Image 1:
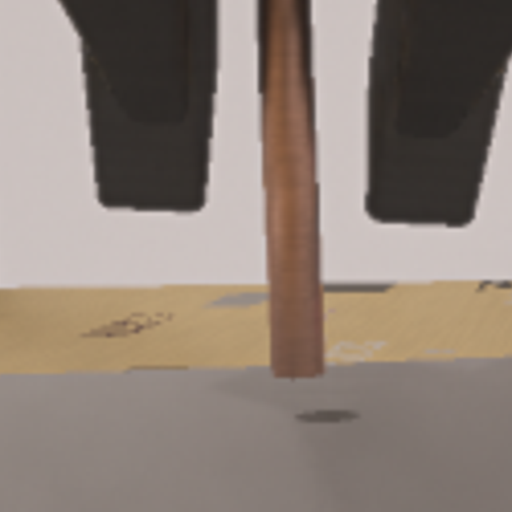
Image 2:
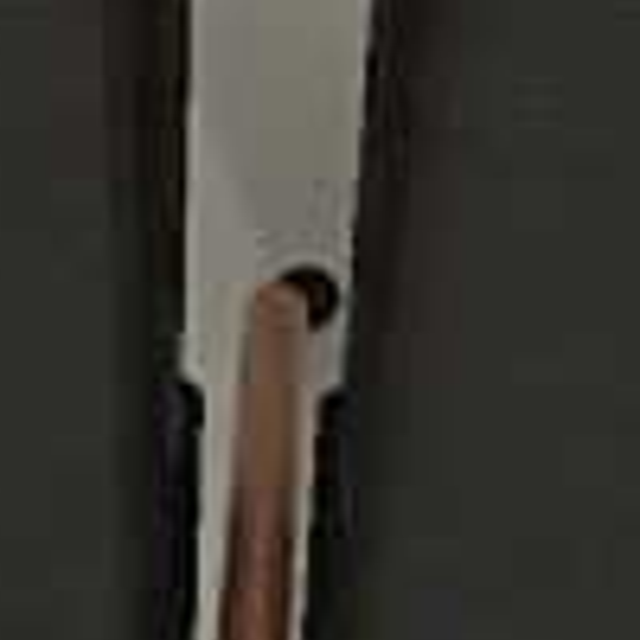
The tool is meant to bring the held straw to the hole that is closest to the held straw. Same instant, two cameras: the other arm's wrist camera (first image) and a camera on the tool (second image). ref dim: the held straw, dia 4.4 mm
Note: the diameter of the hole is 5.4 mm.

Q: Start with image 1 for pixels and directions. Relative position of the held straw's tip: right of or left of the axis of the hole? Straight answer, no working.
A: Left

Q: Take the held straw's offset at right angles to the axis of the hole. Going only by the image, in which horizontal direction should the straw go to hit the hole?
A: Rightward
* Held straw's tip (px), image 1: [298, 373]
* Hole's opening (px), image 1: [327, 416]
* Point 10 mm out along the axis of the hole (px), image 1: [323, 294]
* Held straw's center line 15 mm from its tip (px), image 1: [290, 189]
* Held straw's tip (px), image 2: [274, 314]
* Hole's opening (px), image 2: [306, 303]
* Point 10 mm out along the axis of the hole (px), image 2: [305, 356]
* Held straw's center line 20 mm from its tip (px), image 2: [266, 440]
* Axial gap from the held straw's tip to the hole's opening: 4 mm
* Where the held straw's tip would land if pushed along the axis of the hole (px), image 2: [275, 295]
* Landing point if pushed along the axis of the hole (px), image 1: [300, 416]

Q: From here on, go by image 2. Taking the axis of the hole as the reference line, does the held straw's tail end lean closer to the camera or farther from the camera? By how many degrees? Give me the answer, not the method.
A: 3 degrees farther
